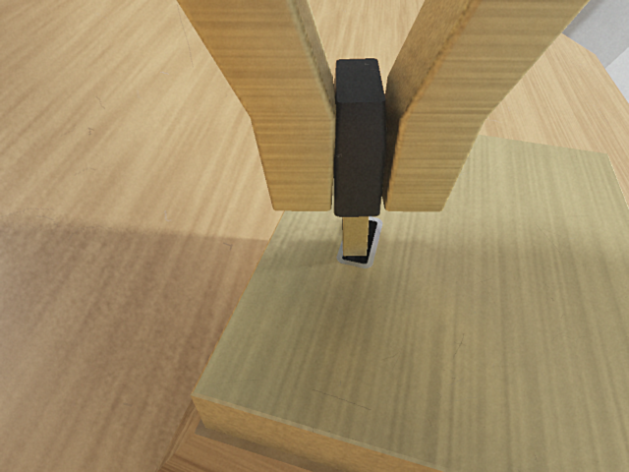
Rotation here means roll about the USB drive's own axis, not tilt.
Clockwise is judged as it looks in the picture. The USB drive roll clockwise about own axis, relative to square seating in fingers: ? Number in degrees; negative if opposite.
+2
